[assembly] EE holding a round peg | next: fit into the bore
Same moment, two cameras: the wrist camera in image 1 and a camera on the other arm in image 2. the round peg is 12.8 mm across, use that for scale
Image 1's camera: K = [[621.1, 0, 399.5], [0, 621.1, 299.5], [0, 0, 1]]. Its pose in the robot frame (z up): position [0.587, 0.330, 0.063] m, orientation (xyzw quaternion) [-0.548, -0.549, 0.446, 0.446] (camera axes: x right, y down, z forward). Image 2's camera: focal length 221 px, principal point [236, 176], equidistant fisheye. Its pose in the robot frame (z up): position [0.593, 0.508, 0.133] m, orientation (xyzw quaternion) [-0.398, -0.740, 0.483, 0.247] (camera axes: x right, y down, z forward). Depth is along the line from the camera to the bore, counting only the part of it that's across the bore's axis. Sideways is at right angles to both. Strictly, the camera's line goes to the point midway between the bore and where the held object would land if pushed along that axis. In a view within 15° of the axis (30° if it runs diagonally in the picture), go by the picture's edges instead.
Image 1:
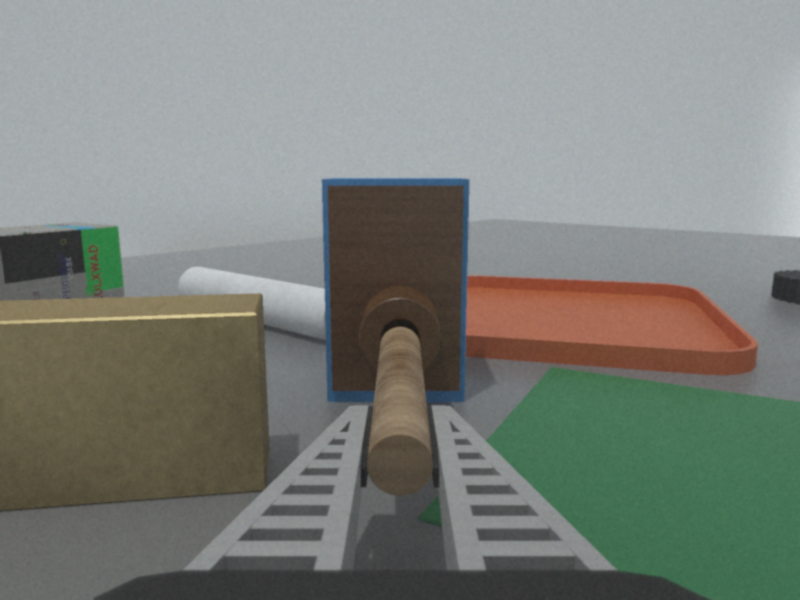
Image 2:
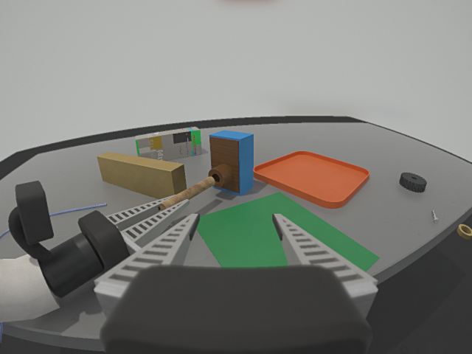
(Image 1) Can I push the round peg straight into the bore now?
Yes. It's lined up and straight, so push it straight in.
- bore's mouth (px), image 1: [400, 338]
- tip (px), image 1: [400, 346]
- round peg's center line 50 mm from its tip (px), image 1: [400, 402]
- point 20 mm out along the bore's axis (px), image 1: [400, 355]
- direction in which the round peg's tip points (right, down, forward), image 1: [0.00, -0.20, 0.98]
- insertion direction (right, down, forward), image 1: [0.00, -0.20, 0.98]
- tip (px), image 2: [211, 181]
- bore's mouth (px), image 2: [215, 178]
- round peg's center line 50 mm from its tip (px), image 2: [184, 196]
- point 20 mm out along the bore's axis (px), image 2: [206, 184]
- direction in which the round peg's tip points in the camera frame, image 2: [0.56, -0.35, 0.75]
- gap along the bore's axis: 9.3 mm
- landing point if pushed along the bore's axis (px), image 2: [215, 178]
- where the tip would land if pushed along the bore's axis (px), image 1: [400, 338]
